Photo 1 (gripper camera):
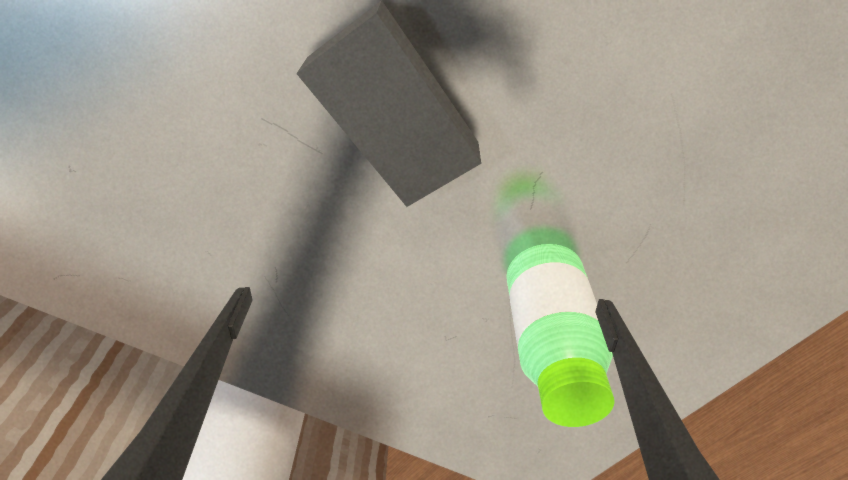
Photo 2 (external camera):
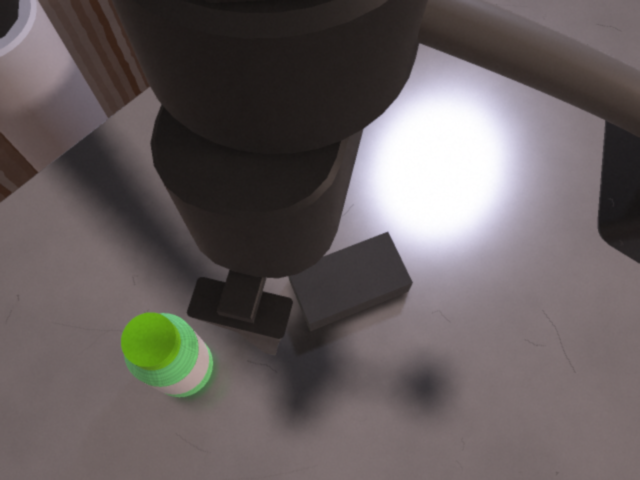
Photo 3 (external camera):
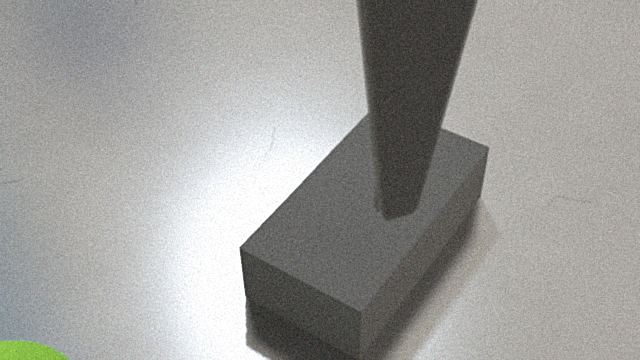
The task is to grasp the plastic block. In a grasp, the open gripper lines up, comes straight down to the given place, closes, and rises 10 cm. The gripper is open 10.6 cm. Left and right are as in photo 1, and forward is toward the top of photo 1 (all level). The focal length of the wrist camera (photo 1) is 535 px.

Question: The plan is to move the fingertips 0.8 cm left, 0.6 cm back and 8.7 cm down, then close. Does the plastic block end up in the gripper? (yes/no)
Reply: no
